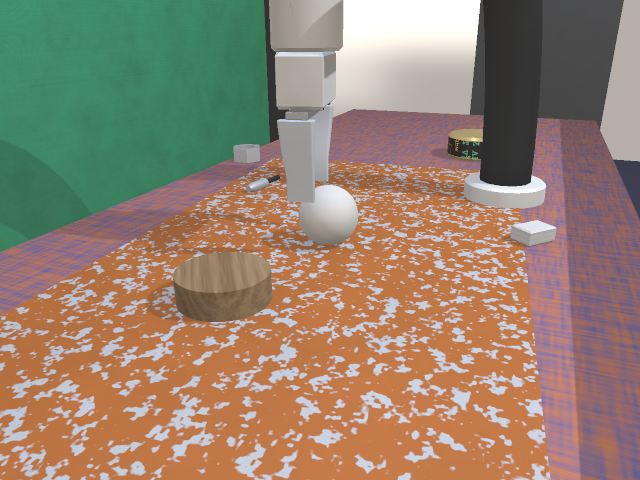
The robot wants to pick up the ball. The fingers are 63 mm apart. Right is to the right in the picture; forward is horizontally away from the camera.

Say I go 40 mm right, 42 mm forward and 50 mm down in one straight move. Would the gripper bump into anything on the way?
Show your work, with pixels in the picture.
Path of the gripper's tip: (309, 190) to (350, 226)
Height above the table: 49 mm to -1 mm
After 12 mm, a finger hits the ball at (321, 207).
Answer: Yes
